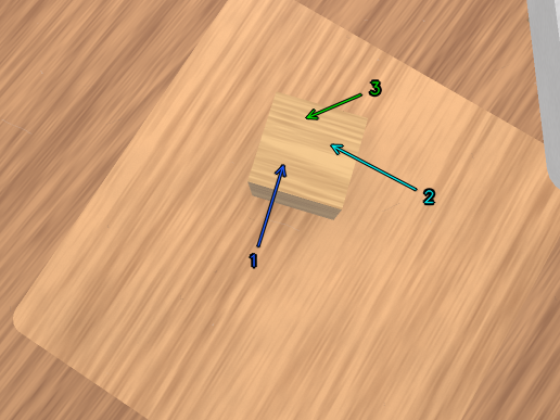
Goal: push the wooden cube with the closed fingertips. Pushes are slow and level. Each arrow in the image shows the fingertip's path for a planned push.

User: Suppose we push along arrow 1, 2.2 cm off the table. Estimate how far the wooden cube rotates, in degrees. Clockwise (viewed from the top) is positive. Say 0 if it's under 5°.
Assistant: 32
